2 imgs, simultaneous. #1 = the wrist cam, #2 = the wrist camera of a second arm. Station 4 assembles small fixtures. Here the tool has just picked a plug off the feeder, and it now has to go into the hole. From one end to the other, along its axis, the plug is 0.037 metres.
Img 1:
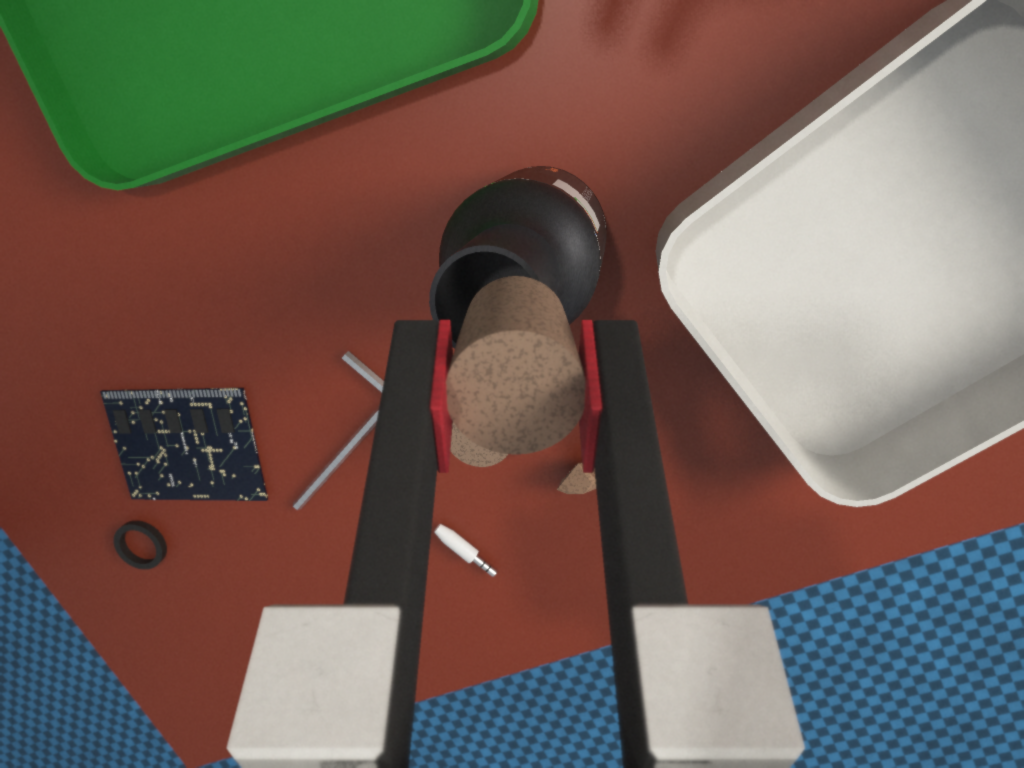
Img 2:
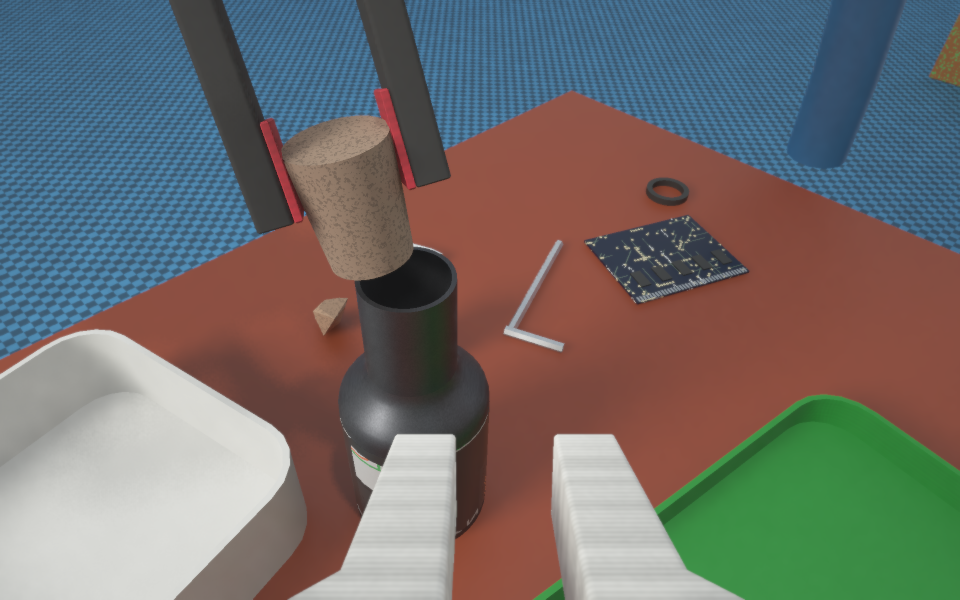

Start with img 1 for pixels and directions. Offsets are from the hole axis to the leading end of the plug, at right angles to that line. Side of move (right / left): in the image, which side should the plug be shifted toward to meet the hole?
Left

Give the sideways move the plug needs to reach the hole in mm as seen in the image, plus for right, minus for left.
-9 mm

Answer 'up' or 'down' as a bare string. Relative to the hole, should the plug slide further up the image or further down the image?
up

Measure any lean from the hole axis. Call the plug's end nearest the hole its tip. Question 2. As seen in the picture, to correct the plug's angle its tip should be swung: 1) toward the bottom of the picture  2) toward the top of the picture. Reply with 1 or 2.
1

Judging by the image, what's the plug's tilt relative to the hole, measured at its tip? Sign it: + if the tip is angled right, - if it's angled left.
-9°

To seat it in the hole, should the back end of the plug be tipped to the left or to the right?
left

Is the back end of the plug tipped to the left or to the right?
right
